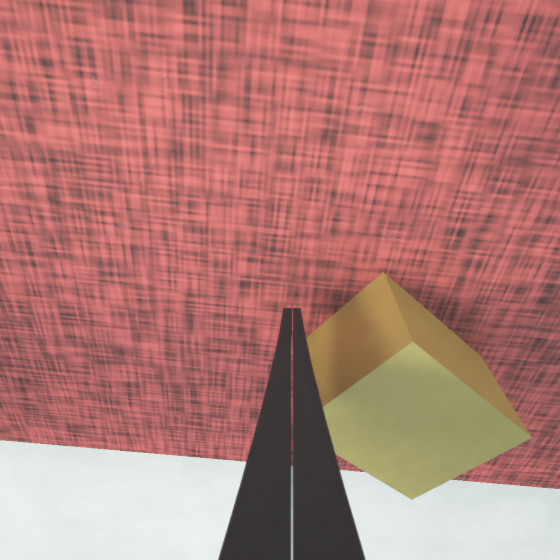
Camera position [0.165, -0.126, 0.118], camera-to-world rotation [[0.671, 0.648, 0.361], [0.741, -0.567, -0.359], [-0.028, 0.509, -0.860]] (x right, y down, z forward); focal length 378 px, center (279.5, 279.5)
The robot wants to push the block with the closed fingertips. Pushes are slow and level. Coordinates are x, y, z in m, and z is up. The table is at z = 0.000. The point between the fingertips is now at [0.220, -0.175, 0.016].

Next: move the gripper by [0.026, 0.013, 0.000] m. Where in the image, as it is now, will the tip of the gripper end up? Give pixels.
[371, 341]

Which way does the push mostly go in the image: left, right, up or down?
right

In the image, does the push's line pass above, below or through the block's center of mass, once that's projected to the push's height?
Above it

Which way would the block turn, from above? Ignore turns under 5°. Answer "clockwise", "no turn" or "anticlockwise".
clockwise

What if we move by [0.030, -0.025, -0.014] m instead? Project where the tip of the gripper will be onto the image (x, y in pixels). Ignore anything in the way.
[294, 372]
